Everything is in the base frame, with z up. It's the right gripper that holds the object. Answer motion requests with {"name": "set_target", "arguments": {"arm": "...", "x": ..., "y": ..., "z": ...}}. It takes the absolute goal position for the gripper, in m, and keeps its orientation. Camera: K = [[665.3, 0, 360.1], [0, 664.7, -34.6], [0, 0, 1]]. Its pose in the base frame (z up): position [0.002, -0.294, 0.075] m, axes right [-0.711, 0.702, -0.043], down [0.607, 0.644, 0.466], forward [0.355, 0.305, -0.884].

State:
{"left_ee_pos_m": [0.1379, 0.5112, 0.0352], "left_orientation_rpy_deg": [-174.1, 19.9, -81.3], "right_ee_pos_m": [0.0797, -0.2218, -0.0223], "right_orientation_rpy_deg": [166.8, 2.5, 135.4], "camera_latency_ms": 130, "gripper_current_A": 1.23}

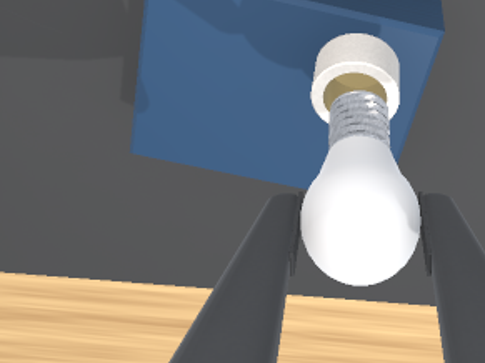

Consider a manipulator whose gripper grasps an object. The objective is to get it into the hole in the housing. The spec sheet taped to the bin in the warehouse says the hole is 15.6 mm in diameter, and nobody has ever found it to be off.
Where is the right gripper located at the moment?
[0.0797, -0.2218, -0.0223]

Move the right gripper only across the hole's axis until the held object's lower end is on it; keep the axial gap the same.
{"name": "set_target", "arguments": {"arm": "right", "x": 0.0807, "y": -0.2224, "z": -0.0223}}

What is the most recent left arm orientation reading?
[-174.1, 19.9, -81.3]

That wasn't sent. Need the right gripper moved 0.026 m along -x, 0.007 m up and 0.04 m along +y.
{"name": "set_target", "arguments": {"arm": "right", "x": 0.0537, "y": -0.1818, "z": -0.0153}}
